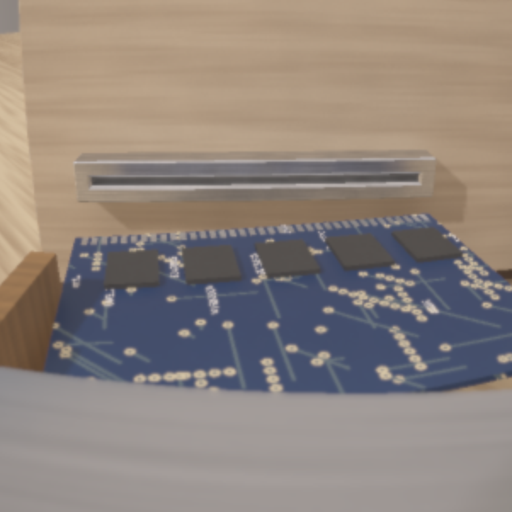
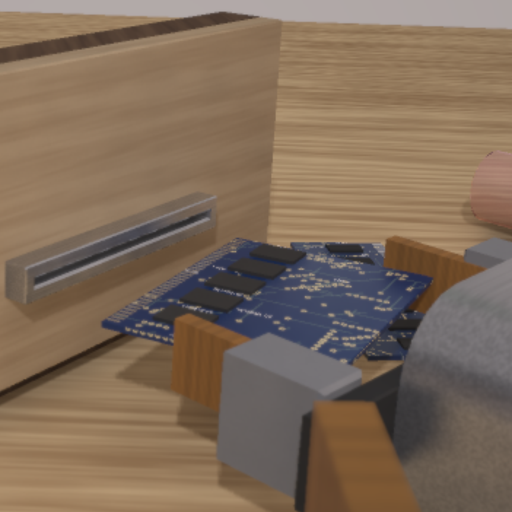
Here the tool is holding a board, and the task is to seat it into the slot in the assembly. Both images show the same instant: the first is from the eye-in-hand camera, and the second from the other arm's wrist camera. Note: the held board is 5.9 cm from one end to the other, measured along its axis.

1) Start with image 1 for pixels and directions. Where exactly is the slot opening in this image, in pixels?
[256, 181]

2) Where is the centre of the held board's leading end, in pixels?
[259, 230]

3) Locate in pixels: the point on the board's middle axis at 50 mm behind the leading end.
[322, 369]

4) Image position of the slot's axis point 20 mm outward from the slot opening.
[259, 214]

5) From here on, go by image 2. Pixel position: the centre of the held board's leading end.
[175, 278]

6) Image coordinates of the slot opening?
[130, 245]

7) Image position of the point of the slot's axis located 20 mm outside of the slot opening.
[190, 263]

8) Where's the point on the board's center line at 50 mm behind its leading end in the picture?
[354, 318]

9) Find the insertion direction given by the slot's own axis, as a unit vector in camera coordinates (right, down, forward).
[-0.78, -0.19, 0.60]

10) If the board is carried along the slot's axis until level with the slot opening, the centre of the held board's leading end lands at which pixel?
[130, 264]

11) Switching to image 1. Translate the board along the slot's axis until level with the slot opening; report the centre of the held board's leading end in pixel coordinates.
[257, 203]

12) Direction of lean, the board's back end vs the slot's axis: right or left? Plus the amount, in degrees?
Right, 8°

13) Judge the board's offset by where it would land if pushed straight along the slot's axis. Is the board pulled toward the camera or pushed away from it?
pushed

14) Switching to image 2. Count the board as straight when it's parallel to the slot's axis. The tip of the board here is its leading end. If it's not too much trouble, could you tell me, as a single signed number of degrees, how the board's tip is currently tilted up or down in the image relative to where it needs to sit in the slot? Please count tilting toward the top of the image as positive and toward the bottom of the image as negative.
-4°

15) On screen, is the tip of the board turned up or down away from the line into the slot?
down

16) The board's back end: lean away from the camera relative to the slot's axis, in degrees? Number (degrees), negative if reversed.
7

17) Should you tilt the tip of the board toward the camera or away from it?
away

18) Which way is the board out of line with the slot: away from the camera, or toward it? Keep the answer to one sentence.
It is out of line away from the camera.

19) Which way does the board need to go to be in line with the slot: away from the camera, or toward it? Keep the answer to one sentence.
It needs to go toward the camera.
